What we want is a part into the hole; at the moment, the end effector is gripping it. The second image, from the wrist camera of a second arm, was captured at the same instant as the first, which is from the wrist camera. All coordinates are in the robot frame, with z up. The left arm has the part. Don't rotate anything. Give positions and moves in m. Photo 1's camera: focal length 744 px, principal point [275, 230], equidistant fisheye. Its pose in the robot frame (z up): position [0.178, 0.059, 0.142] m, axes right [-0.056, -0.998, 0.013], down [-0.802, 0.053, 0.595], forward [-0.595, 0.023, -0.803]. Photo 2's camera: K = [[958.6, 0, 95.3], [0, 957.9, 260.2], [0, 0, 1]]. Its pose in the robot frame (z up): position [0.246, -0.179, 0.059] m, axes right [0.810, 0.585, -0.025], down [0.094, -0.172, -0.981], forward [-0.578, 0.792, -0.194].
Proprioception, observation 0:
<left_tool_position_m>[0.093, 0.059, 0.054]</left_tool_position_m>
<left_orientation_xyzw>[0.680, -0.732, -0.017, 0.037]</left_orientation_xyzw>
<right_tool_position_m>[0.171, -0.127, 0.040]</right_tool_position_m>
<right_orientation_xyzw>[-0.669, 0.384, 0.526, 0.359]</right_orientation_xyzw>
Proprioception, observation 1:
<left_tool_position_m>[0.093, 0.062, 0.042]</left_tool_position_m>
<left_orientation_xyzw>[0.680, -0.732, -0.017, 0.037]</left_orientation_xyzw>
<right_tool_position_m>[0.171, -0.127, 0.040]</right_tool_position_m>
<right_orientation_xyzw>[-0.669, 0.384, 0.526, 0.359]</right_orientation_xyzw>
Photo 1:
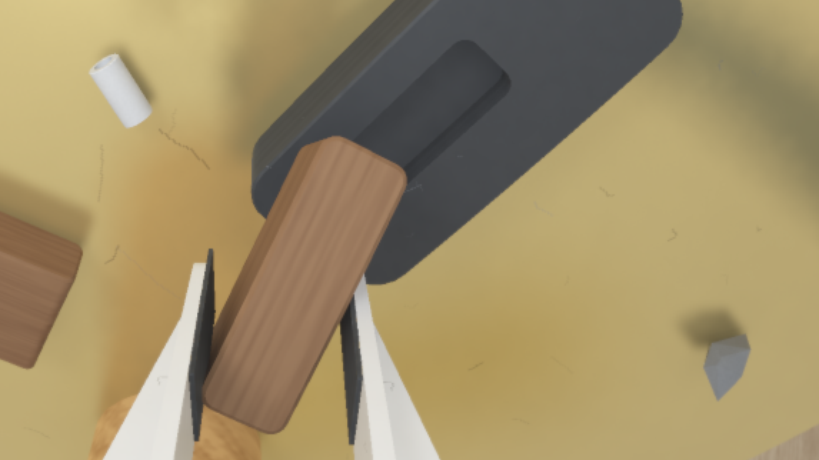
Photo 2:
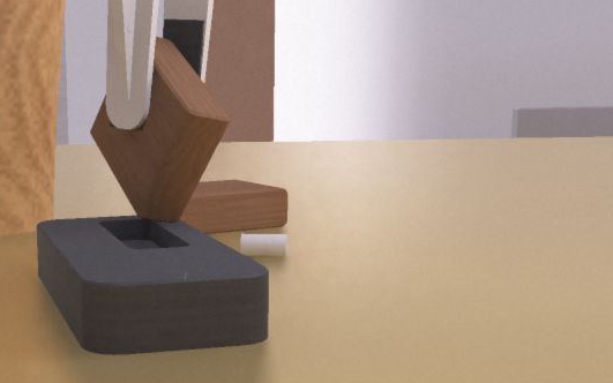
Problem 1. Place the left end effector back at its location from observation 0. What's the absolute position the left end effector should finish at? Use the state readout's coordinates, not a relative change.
[0.093, 0.059, 0.054]
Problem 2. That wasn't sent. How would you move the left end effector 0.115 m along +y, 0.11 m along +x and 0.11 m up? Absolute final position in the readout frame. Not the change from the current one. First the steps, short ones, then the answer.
Now at [0.093, 0.062, 0.042]
Move by [0.110, 0.115, 0.110]
x: 0.093 + 0.110 = 0.203
y: 0.062 + 0.115 = 0.177
z: 0.042 + 0.110 = 0.152
Answer: [0.203, 0.177, 0.152]
